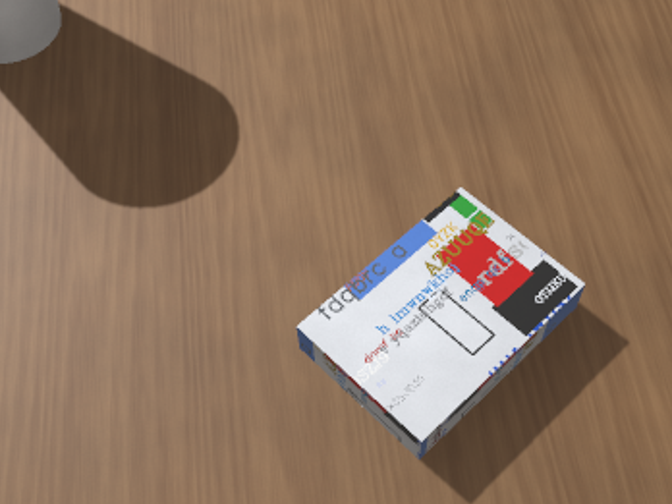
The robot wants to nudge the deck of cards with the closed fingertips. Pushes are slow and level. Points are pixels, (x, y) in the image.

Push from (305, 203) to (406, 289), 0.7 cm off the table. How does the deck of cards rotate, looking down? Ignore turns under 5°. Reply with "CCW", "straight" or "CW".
straight
